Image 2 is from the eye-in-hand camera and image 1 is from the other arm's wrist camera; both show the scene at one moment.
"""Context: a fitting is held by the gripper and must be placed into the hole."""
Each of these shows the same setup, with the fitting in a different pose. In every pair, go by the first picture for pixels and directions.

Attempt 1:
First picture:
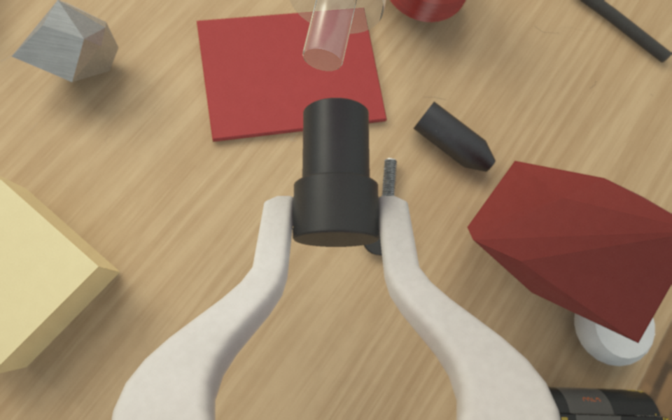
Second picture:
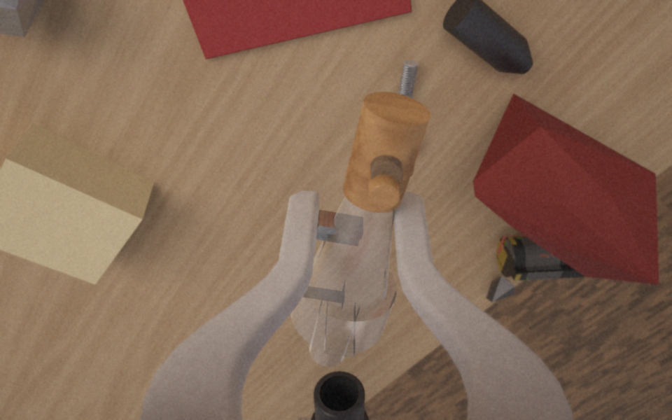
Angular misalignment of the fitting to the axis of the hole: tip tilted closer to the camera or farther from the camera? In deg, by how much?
closer, 0.3 deg
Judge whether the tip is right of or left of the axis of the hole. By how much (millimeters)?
left, 2.7 mm
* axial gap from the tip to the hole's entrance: 12.5 mm

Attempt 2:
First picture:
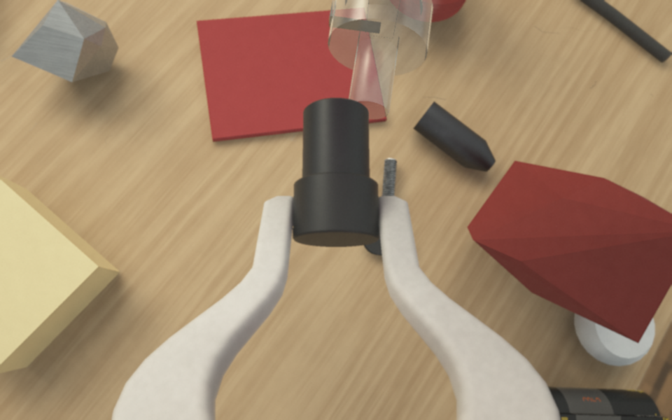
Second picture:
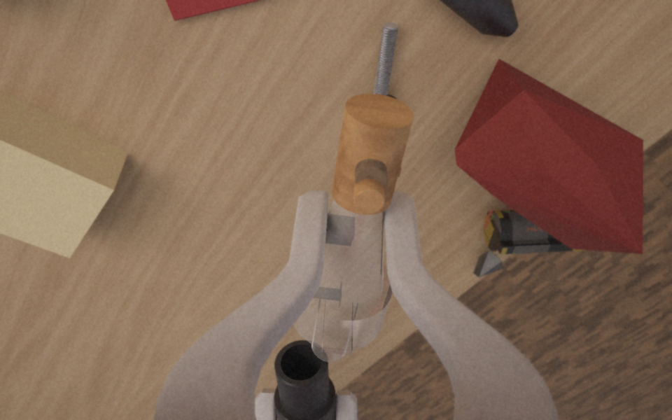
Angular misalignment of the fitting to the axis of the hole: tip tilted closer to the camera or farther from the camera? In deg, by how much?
closer, 0.4 deg
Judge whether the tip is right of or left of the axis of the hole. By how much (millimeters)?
right, 6.3 mm
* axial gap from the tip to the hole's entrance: 1.7 mm

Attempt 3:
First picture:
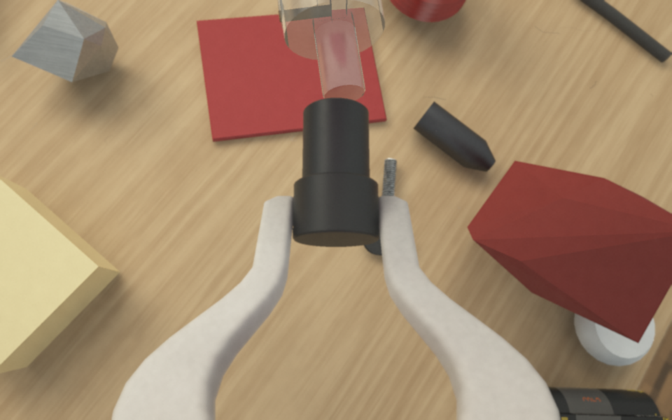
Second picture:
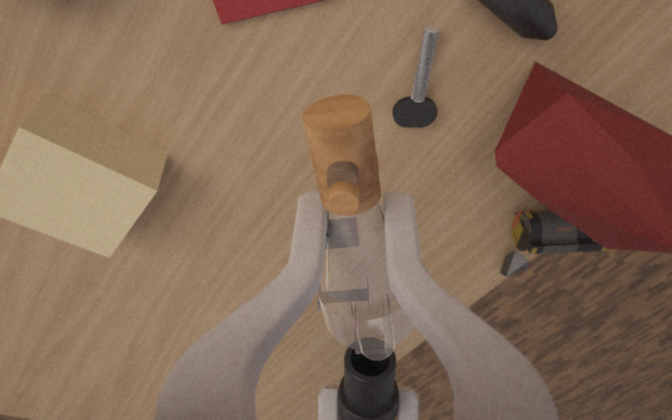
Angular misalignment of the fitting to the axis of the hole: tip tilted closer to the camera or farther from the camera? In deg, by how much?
farther, 1.1 deg
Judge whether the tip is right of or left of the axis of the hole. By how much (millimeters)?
right, 1.6 mm
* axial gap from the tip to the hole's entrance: 4.0 mm

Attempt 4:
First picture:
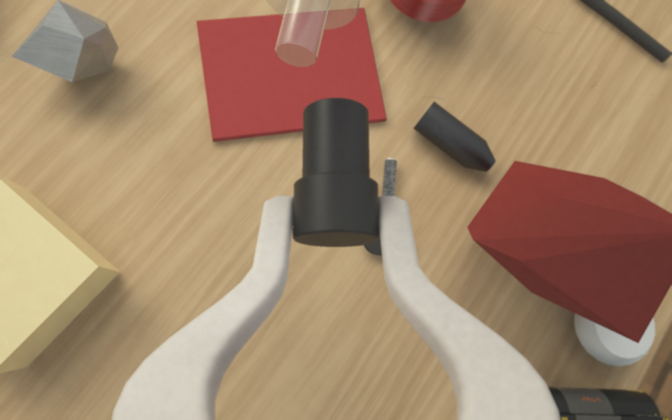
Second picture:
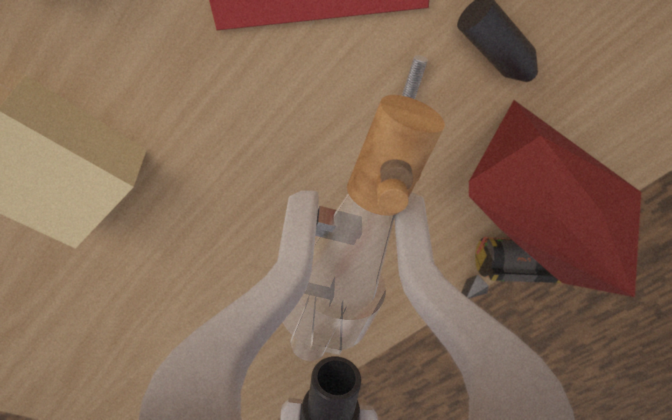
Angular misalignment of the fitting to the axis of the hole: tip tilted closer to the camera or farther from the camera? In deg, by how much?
closer, 0.4 deg
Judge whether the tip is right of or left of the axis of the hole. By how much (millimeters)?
left, 7.9 mm
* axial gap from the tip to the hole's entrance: 12.0 mm
